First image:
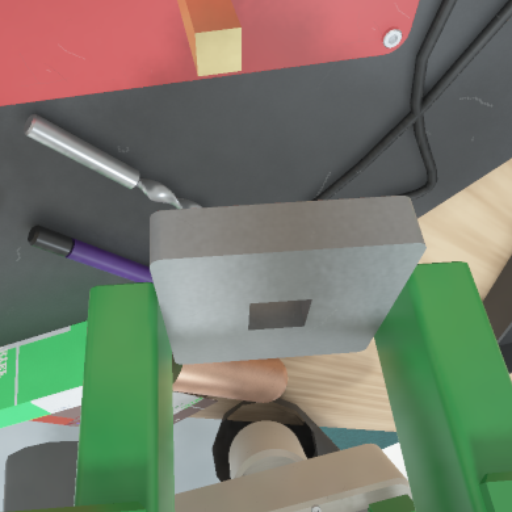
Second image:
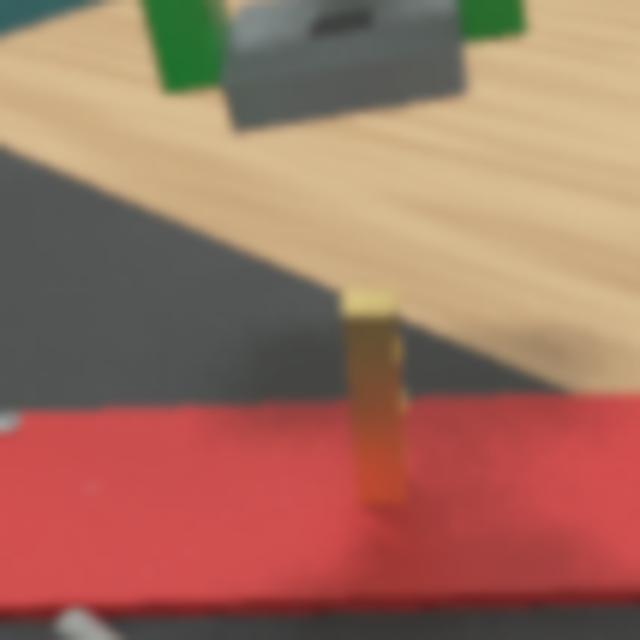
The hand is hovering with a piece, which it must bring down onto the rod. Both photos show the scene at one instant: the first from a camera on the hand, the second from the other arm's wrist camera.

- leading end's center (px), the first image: (272, 271)
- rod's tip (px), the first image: (219, 52)
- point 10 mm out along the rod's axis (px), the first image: (229, 85)
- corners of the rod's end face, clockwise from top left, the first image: (194, 33), (241, 27), (241, 70), (198, 76)
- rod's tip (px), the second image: (370, 301)
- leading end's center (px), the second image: (352, 70)
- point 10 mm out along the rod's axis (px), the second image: (366, 245)
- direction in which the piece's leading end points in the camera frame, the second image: [0.20, 0.88, 0.43]
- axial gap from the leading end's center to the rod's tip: 43.0 mm
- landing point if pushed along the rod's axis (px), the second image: (369, 330)
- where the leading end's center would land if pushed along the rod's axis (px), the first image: (220, 100)

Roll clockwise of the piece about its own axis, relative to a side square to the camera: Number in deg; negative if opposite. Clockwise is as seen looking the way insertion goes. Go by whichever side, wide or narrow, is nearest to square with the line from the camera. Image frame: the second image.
5

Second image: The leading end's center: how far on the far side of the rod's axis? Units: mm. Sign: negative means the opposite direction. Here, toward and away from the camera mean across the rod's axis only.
-10.2

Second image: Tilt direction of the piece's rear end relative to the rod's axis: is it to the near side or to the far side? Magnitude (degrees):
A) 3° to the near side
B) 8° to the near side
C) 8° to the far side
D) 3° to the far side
A

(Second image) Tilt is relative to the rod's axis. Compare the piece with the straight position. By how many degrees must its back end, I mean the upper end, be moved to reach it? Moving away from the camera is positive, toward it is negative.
+3°

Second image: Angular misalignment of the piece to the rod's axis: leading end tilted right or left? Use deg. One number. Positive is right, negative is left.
7

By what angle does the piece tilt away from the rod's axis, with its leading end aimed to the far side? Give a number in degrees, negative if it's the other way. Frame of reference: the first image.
-1
